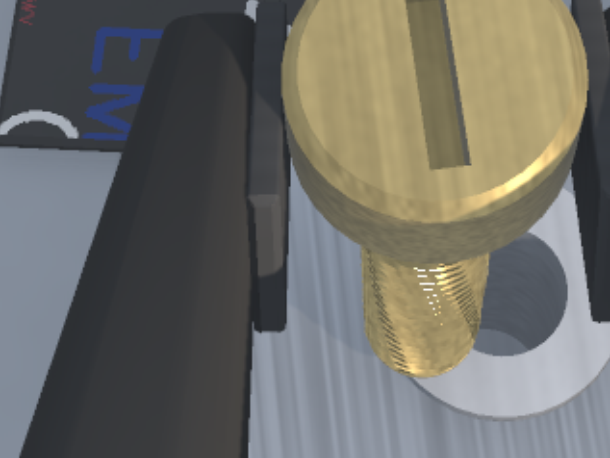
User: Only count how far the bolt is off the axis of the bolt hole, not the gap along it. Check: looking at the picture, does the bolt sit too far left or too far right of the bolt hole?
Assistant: Too far left

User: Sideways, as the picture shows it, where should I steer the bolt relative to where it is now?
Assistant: Further right

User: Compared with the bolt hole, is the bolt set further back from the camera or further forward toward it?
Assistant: Further forward

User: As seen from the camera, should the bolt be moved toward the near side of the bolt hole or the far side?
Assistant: far
